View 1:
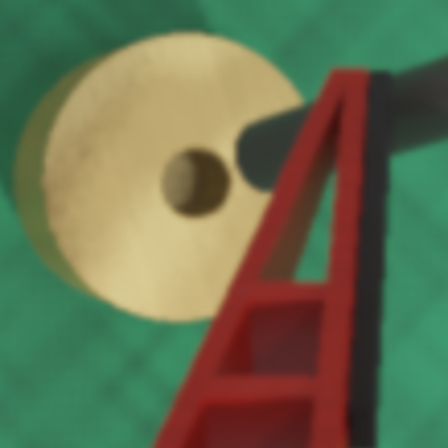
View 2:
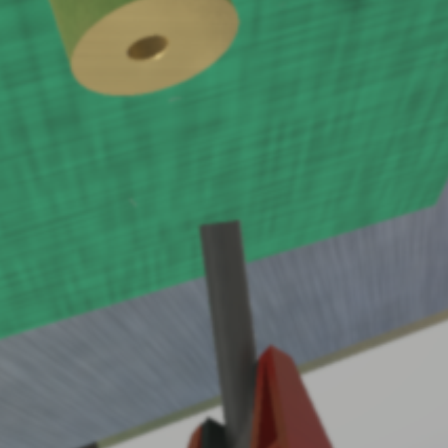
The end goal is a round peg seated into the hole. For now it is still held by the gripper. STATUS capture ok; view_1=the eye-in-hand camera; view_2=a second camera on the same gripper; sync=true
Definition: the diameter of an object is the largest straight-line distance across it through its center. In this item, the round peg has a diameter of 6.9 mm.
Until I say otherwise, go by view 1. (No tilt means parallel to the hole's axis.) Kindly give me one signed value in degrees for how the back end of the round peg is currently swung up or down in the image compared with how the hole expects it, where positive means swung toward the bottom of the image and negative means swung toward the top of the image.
-10°
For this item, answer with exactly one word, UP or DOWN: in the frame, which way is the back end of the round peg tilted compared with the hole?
UP
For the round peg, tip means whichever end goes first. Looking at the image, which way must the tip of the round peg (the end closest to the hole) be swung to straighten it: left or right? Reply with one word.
right
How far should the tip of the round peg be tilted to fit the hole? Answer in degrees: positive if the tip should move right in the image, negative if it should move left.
+23°
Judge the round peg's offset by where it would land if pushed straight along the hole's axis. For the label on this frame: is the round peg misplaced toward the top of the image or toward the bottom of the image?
Top
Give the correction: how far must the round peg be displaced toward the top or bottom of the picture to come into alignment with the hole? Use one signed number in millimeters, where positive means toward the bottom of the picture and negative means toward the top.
+2.6 mm
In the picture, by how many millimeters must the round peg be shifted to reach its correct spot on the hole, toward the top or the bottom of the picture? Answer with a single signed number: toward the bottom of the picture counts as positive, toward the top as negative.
+2.6 mm
